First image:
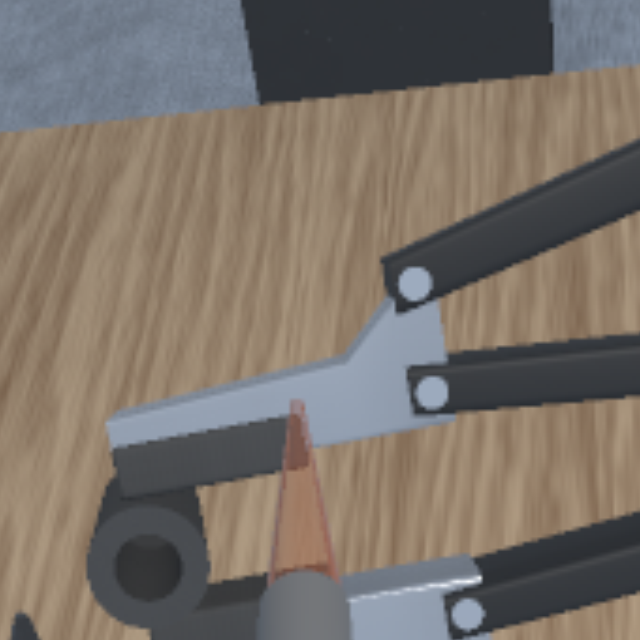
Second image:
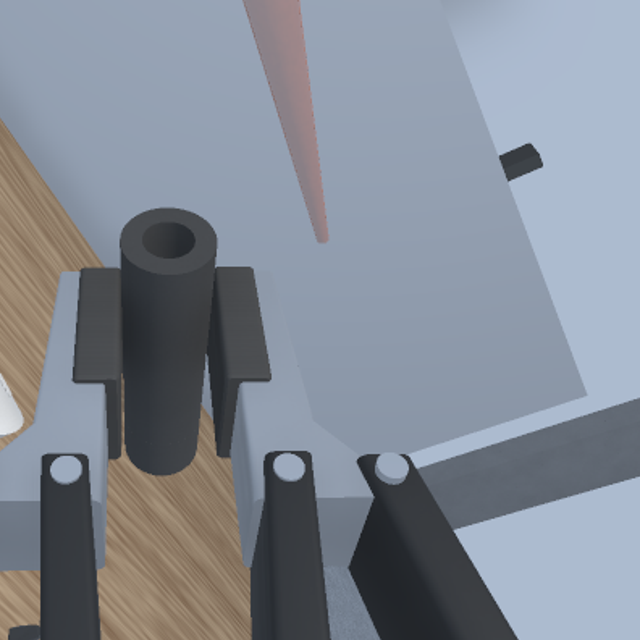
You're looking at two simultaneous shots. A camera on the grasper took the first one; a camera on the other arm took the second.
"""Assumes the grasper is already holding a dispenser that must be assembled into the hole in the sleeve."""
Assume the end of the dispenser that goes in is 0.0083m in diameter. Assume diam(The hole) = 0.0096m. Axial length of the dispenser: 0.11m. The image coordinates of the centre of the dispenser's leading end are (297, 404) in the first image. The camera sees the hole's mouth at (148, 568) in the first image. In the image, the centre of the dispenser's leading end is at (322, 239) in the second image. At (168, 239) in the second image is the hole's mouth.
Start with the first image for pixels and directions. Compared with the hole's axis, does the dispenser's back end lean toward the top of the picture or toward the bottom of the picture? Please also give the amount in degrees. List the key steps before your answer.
Tip at (297, 404)
50 mm back along its center line: (304, 593)
If it were straight, that would be at (332, 437)
The difference has a component of 158.8 px toward the bottom of the picture
At about 9.84 px/mm, that's 158.8 / 9.84 = 16.1 mm
Its back end leans asin(16.1 / 50) = 19° that way, so its tip points toward the top of the picture
Final answer: down, 19°

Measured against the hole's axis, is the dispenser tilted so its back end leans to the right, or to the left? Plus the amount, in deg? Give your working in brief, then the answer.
Tip at (297, 404)
50 mm back along its center line: (304, 593)
If it were straight, that would be at (332, 437)
The difference has a component of 26.0 px to the left
At about 9.78 px/mm, that's 26.0 / 9.78 = 2.7 mm
Its back end leans asin(2.7 / 50) = 3° that way, so its tip points to the right
Final answer: left, 3°

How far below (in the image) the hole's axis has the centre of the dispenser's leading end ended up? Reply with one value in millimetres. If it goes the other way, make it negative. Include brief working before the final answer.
Tip at (297, 404), hole at (148, 568)
Gap along the axis ≈ 22.0 mm
Pushed straight in, it lands at (285, 393)
Its miss has a component of 173.2 px toward the top of the picture
Scale that way ≈ 7.25 px/mm
Offset = 173.2 / 7.25 = 23.9 mm
Final answer: -23.9

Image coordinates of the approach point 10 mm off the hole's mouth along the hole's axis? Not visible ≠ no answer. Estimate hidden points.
(147, 579)

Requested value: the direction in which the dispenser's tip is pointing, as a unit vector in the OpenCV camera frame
[-0.02, -0.57, 0.82]

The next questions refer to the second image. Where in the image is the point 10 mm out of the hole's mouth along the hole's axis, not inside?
(170, 196)

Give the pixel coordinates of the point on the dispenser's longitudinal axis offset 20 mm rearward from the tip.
(296, 115)

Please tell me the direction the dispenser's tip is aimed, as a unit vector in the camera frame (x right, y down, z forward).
[0.30, 0.73, 0.62]

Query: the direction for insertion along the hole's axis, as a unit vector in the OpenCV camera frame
[-0.01, 0.68, 0.73]

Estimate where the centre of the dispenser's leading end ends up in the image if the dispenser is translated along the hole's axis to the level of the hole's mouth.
(299, 340)

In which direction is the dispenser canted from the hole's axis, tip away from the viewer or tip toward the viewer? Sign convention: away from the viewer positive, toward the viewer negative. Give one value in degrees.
-3
